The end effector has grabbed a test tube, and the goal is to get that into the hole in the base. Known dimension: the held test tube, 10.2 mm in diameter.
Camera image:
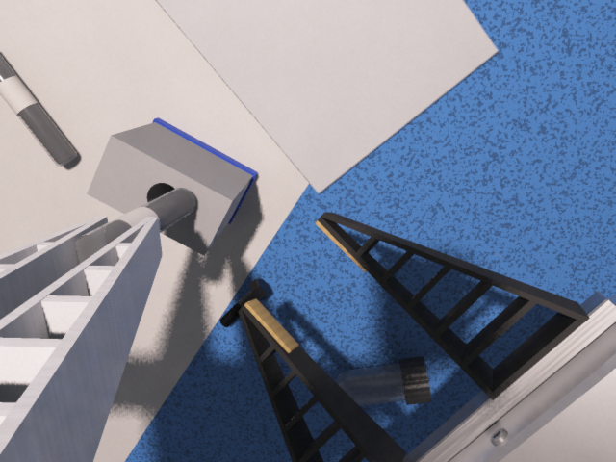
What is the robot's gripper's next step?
Tilt the test tube's tail end 9° right, pivoting on its tip. Shift the test tube 7.6 mm left. Then guide it straight in.
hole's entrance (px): [163, 199]
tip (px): [183, 200]
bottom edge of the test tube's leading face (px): [184, 213]
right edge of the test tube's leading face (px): [195, 201]
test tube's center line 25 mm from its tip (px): [147, 221]
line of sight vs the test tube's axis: 30°
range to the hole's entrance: 18.5 cm
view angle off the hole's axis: 25°
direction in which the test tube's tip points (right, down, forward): [0.21, -0.31, 0.93]
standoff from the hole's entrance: 0.8 mm
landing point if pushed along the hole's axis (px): [184, 200]
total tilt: 9°
